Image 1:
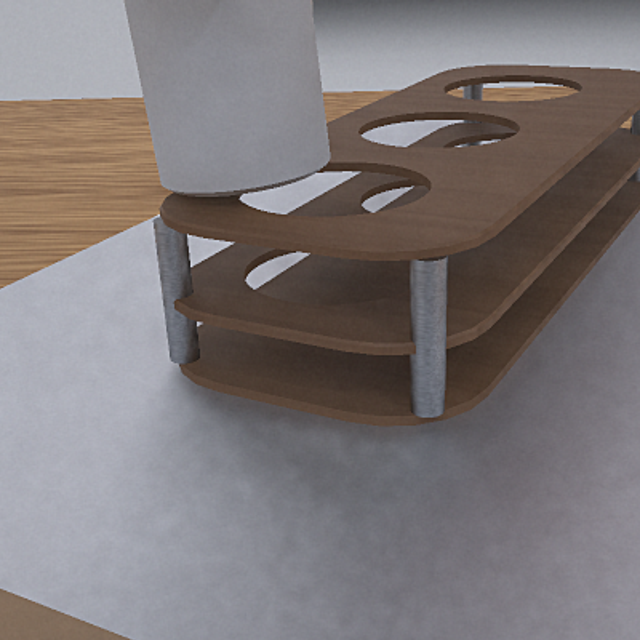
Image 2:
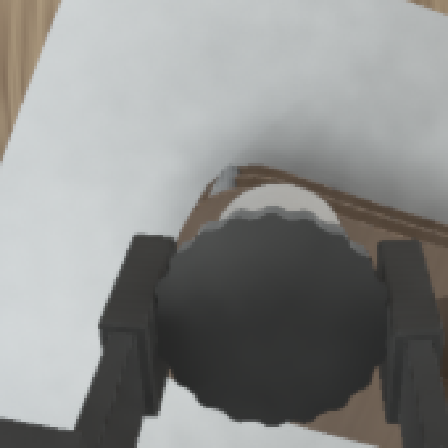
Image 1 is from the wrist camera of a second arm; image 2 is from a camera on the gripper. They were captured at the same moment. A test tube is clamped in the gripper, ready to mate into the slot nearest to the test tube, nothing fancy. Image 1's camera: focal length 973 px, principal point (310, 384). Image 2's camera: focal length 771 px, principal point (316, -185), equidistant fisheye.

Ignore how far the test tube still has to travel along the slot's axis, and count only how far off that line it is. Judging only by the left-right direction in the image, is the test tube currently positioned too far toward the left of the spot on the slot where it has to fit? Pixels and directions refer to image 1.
Yes
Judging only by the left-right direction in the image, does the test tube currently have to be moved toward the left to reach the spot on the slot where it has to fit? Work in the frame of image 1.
No
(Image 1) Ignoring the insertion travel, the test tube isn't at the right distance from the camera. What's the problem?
It's too far from the camera.
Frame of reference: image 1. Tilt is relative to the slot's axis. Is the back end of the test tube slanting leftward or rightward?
It slants leftward.
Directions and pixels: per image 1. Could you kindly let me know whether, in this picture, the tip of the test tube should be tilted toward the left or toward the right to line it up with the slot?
The tip should be tilted toward the left.
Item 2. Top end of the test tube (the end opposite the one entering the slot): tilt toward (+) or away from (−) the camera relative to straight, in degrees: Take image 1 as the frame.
-1.8°
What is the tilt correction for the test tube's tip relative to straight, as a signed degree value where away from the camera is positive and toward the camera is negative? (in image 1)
+1.8°
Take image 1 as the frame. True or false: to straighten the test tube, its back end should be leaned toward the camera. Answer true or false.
true
